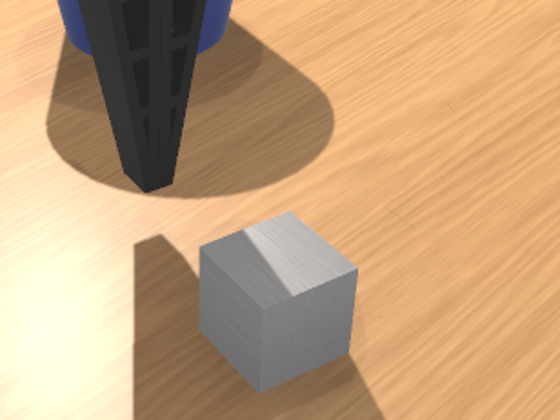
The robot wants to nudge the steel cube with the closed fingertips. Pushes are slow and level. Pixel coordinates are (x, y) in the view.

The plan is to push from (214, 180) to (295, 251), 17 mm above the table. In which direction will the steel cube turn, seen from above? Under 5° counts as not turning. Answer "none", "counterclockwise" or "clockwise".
clockwise
